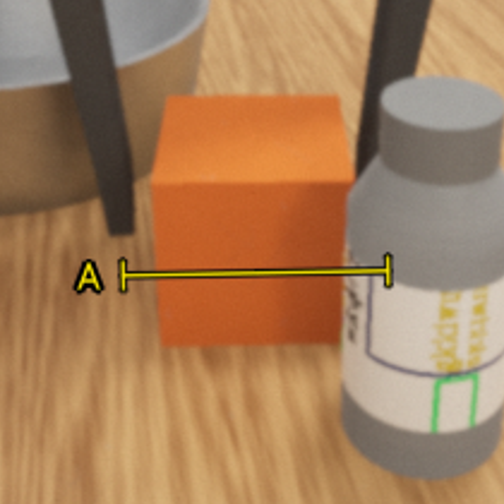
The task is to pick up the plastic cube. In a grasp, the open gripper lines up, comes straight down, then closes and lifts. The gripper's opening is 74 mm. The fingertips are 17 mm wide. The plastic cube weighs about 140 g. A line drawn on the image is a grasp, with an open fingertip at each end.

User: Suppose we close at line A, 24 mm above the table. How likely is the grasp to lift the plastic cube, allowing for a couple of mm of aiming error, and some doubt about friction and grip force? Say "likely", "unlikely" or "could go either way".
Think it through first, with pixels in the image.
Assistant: Open fingertips: [123, 275] and [388, 270]
Way in: clear.
The fingers overlap it by 30 mm from their tips.
Width at the pads: 53 mm
Once gripped, the pads press on it head-on.
Weight: about 140 g
Center of mass: [254, 214], 25 mm horizontally from the middle of where it's gripped
The pads can hold that.
Answer: likely
